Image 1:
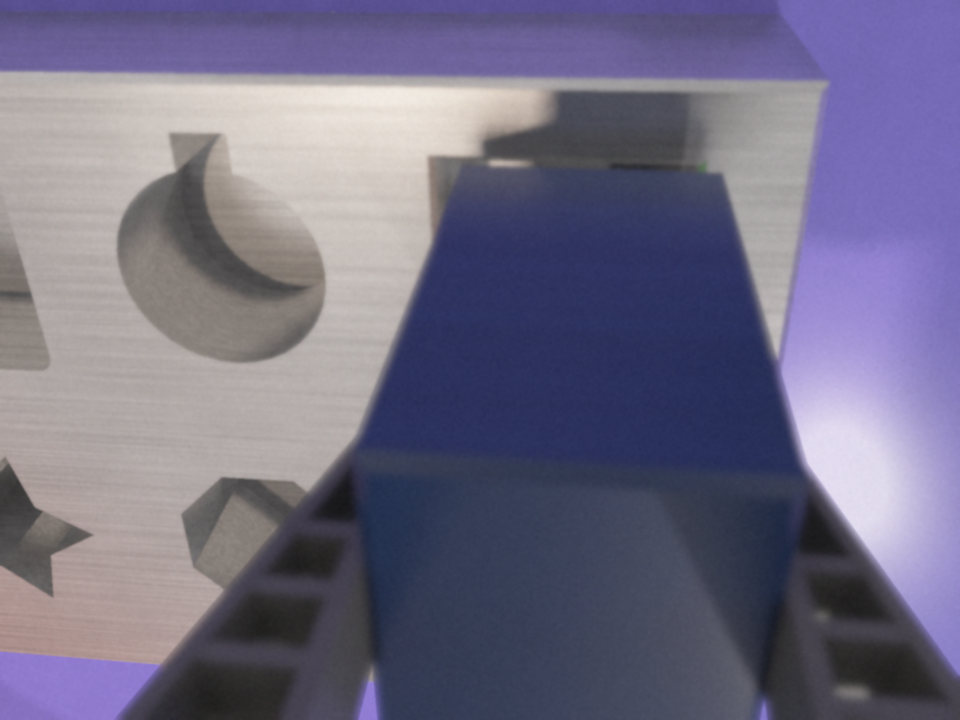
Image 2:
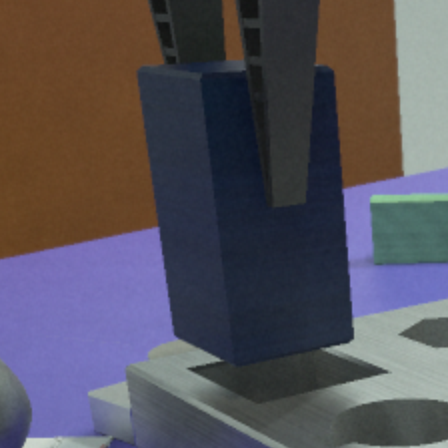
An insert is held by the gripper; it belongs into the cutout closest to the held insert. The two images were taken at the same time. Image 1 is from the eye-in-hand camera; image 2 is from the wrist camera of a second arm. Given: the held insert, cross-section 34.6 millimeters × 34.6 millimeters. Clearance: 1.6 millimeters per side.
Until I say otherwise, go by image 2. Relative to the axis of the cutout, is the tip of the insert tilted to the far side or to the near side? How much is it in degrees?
0 degrees
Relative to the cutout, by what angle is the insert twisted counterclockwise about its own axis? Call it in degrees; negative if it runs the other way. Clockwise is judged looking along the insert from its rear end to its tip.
-1
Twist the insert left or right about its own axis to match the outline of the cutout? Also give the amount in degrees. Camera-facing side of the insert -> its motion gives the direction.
right, 1 degree
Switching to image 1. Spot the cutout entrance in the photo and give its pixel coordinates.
[561, 283]
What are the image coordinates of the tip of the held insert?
[584, 281]
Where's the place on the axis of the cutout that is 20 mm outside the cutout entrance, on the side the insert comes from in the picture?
[555, 349]
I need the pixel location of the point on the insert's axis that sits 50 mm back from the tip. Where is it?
[573, 505]
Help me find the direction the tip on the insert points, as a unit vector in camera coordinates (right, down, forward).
[0.12, -0.51, 0.85]
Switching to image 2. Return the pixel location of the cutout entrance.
[287, 370]
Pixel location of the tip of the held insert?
[263, 341]
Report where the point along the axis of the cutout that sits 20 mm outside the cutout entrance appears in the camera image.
[280, 295]
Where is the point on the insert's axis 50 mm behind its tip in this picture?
[242, 141]
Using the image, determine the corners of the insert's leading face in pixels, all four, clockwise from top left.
[180, 340], [287, 319], [348, 343], [237, 367]
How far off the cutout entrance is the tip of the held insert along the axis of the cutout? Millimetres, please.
7.8 mm
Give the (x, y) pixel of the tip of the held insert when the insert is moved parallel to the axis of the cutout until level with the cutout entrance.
[267, 370]
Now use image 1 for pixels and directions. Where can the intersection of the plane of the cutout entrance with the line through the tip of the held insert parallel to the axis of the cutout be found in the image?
[585, 258]
